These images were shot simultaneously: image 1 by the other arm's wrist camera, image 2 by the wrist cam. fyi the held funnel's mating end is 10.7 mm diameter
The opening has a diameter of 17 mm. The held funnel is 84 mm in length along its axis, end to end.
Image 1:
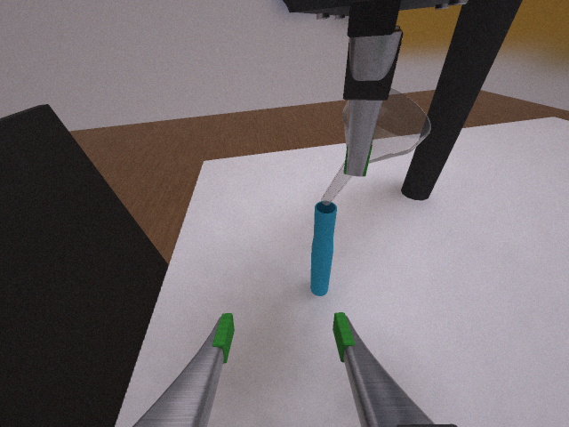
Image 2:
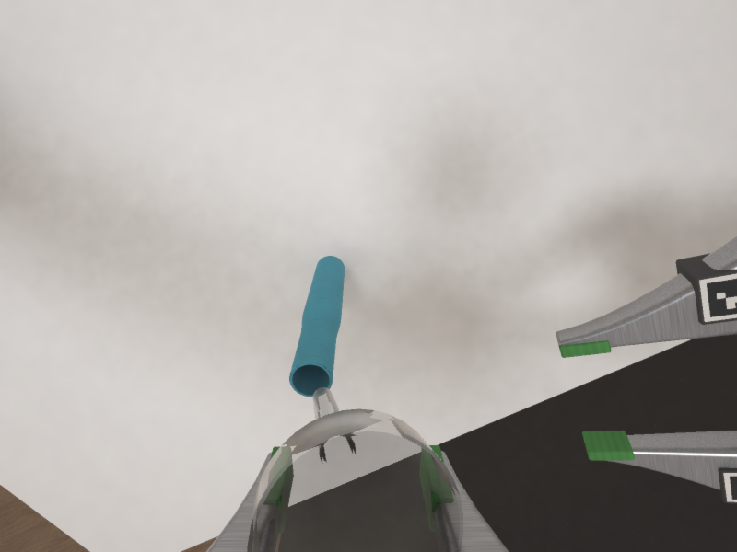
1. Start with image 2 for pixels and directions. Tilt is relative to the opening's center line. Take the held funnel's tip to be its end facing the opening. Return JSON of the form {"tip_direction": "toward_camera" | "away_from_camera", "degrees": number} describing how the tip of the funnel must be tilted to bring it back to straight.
{"tip_direction": "toward_camera", "degrees": 24}
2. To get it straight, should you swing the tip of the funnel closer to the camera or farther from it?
closer
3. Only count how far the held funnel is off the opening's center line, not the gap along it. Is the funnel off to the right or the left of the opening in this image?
The right
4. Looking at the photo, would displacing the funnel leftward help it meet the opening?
Yes
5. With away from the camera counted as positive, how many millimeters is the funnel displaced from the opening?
-1.6 mm
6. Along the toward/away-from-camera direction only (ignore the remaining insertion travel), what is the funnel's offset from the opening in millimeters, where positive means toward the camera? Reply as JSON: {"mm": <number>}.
{"mm": 1.6}
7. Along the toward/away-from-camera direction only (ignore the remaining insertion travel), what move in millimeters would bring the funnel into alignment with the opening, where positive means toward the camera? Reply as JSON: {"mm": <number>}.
{"mm": -1.6}
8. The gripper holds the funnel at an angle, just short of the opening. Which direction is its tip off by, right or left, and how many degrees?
Left, 7 degrees
